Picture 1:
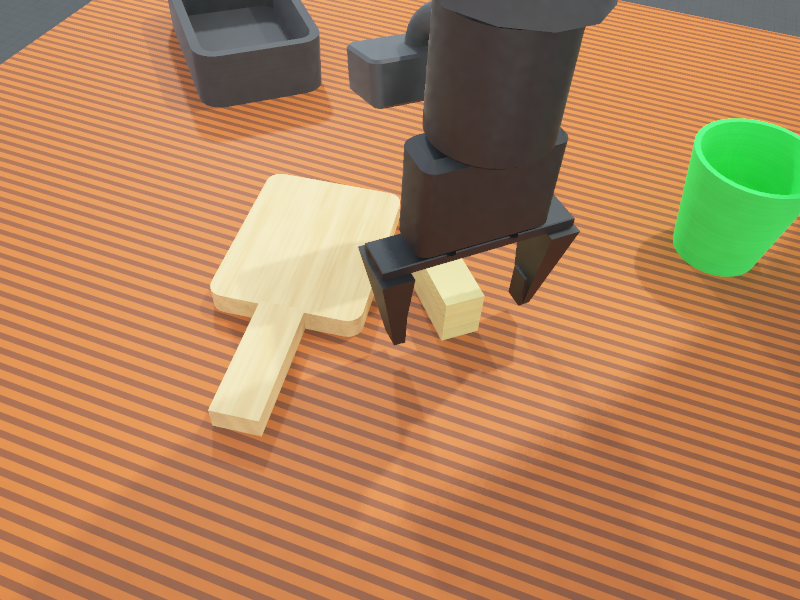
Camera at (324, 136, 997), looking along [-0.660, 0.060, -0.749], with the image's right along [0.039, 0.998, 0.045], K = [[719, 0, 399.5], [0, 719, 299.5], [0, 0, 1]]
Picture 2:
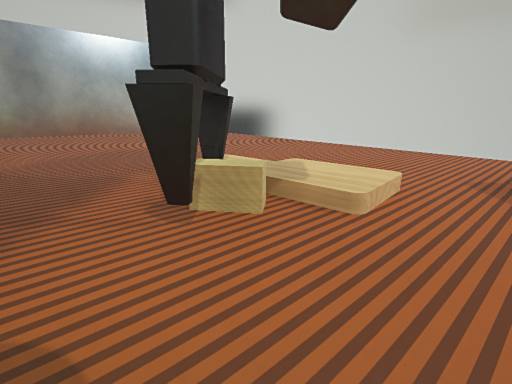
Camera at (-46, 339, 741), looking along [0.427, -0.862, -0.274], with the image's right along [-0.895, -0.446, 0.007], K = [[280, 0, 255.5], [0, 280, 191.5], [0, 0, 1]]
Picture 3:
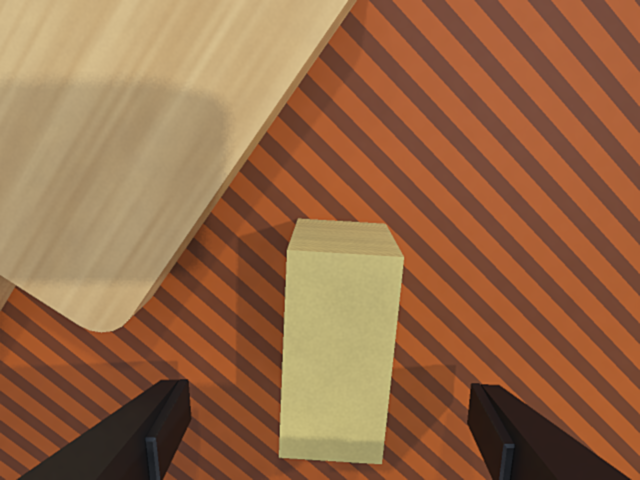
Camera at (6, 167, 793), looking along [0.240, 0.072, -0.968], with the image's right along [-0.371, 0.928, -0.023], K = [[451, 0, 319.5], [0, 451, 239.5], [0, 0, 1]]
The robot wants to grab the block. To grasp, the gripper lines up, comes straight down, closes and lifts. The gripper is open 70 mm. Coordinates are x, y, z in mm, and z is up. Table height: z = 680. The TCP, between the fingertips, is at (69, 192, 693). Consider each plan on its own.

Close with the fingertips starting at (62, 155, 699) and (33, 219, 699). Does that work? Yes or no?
Yes

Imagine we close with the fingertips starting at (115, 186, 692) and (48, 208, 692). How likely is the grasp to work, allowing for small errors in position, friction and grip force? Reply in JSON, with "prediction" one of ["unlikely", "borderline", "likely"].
{"prediction": "unlikely"}

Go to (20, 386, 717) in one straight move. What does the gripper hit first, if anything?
The block

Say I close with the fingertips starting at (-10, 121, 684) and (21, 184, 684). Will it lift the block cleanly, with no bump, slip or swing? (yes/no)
no

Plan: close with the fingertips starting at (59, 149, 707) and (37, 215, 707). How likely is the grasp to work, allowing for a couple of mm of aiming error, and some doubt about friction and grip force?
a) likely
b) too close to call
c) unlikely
b

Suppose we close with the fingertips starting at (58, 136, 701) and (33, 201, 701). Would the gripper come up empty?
No.

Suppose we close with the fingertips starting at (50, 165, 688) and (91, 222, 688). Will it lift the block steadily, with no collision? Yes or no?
No

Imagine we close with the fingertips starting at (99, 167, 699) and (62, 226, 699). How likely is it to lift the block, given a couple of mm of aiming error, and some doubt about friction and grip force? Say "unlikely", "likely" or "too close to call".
unlikely

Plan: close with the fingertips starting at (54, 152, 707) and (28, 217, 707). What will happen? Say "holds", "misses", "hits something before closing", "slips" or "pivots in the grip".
holds

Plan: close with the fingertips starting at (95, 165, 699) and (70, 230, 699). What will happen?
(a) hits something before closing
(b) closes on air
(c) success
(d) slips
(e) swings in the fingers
b

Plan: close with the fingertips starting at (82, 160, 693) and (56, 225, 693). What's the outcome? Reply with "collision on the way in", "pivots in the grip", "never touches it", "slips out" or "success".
success

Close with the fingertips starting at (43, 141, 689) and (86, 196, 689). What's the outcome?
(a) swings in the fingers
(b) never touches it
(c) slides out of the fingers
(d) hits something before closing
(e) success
d
